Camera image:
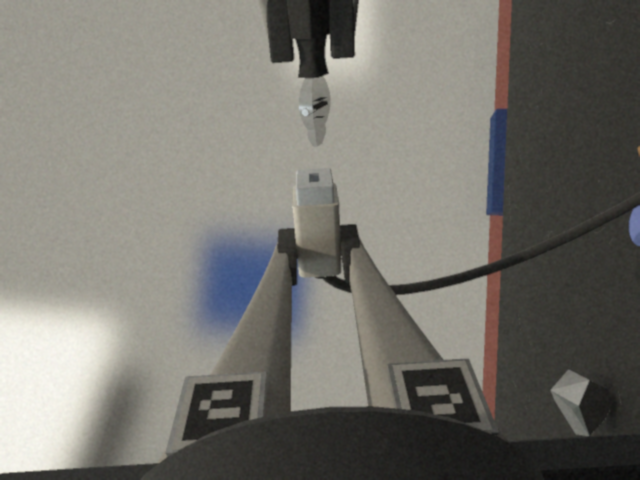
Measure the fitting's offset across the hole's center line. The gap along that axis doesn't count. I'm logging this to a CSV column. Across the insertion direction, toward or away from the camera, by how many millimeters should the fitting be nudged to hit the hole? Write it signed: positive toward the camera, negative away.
-2
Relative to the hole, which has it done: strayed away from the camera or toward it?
toward
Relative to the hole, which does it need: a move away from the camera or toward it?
away
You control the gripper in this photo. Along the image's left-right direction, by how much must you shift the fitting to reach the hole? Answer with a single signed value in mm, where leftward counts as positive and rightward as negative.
+2 mm
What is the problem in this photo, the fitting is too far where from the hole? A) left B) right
B
